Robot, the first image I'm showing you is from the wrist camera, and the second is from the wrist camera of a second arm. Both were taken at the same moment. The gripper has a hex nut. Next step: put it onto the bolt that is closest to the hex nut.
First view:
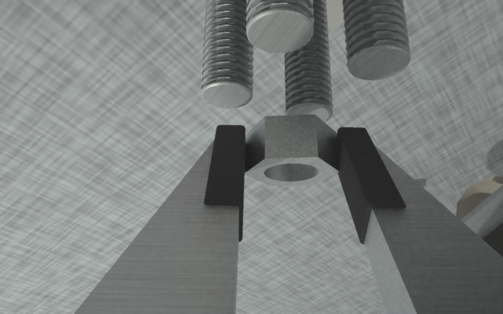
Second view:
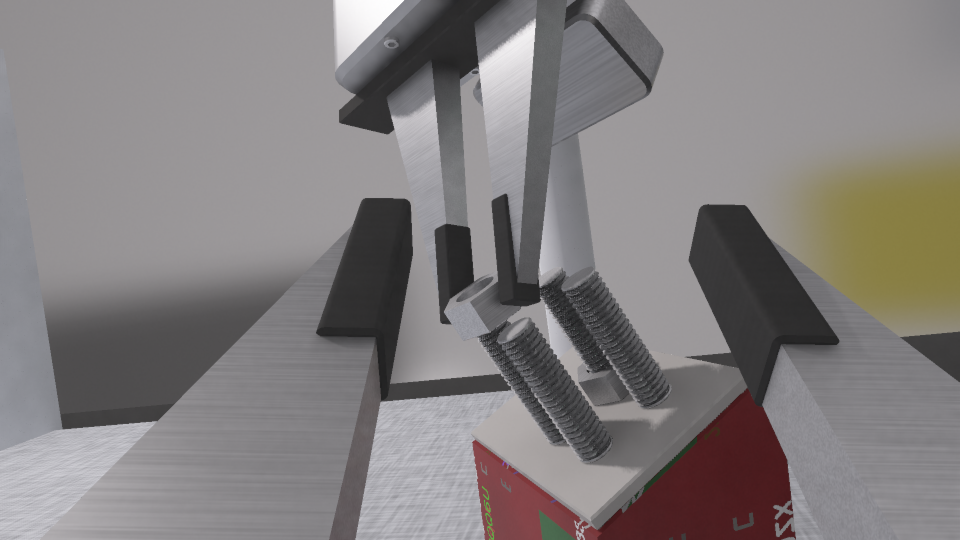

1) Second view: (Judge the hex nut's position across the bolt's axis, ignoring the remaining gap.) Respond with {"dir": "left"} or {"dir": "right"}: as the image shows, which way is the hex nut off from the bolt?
{"dir": "left"}
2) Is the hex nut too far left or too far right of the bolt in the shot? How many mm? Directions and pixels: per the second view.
Left, 2.9 mm
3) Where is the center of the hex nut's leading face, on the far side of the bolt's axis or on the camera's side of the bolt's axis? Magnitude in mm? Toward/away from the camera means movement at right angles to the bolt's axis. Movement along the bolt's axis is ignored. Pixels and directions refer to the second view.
3.9 mm to the far side
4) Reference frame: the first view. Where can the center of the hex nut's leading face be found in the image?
[290, 133]
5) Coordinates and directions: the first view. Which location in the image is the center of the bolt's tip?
[309, 116]
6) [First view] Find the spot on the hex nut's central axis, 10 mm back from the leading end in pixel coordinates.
[291, 172]
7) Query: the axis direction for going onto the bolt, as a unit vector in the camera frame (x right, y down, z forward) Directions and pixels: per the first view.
[0.01, -0.94, 0.33]
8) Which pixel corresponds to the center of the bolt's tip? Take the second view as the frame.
[513, 328]
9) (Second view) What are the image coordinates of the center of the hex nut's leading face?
[494, 318]
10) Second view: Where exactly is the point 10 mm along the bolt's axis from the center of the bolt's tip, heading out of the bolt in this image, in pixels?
[494, 300]
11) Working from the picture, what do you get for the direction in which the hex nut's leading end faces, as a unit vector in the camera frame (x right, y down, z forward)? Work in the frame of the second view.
[0.53, 0.83, 0.18]
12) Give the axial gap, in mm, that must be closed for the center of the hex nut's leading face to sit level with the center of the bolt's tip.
4.7 mm
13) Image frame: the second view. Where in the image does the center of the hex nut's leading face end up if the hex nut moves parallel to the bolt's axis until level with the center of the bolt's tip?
[503, 331]
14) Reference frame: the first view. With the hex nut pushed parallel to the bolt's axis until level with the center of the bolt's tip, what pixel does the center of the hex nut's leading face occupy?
[289, 115]
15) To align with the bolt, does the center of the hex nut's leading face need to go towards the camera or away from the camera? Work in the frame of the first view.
away
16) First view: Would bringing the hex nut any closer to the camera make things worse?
Yes
